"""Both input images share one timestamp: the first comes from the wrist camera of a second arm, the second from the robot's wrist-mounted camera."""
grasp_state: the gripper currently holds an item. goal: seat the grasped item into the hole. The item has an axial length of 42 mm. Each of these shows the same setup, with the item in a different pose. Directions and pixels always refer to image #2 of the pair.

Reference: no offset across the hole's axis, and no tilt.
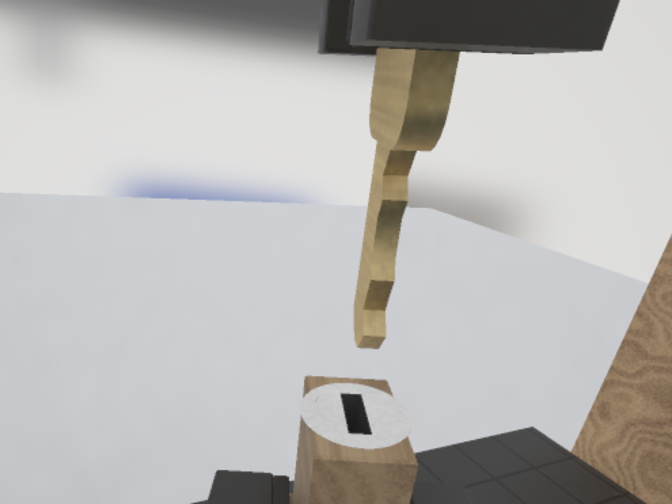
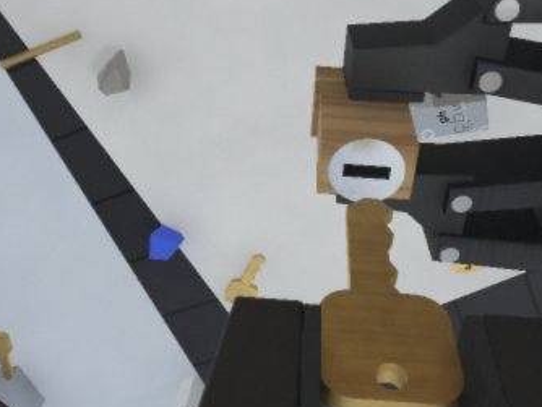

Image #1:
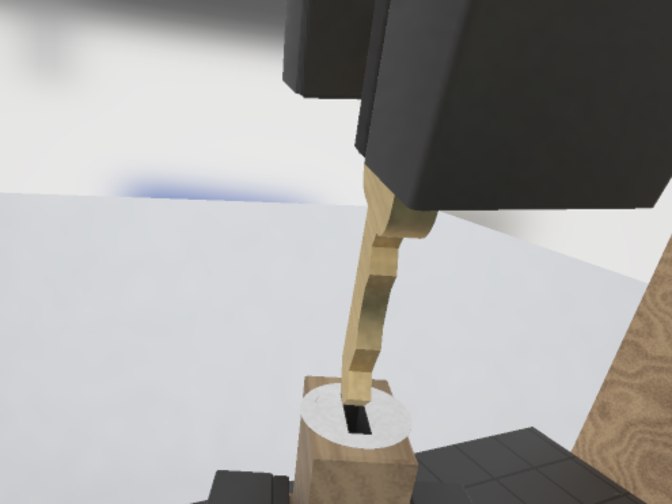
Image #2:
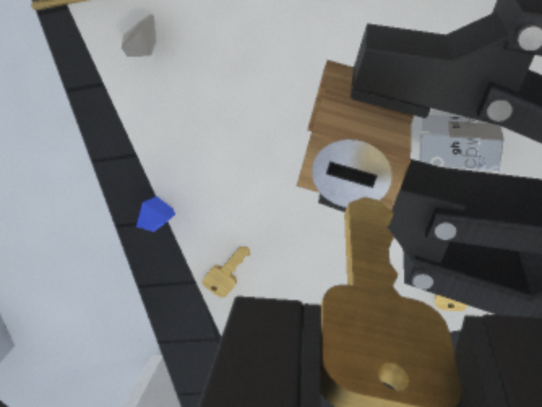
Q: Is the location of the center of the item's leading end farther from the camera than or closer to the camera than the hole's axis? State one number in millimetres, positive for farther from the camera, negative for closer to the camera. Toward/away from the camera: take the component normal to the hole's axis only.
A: 2

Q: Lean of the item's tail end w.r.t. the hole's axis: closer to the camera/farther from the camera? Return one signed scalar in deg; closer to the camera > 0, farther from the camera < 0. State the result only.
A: -1

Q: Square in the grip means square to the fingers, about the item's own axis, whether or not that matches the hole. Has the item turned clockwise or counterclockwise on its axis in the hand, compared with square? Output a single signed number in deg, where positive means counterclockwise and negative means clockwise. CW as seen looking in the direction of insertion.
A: -11

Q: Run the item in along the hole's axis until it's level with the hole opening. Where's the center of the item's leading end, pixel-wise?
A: [371, 188]

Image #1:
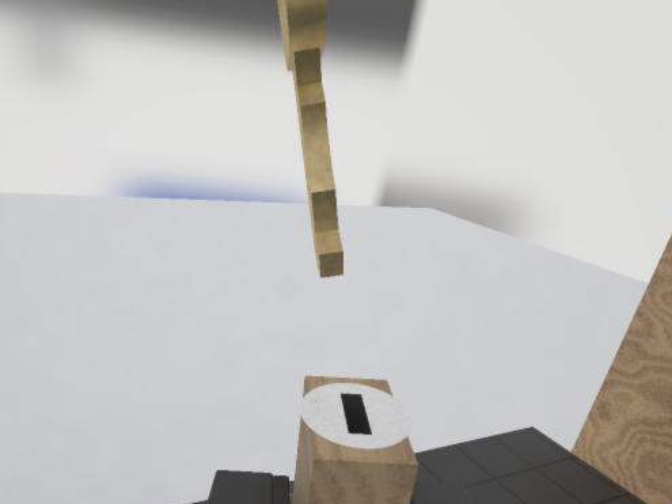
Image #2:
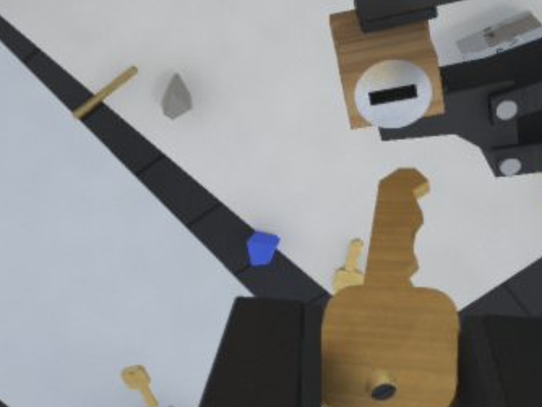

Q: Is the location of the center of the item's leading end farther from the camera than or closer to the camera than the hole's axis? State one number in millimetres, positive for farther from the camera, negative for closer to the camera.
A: 5

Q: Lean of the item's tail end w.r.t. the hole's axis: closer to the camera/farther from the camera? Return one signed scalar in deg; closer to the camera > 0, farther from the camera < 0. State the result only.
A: -11

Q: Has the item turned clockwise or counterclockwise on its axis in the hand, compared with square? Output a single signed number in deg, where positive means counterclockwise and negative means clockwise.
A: 17

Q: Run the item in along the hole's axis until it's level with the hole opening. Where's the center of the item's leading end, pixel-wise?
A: [396, 118]
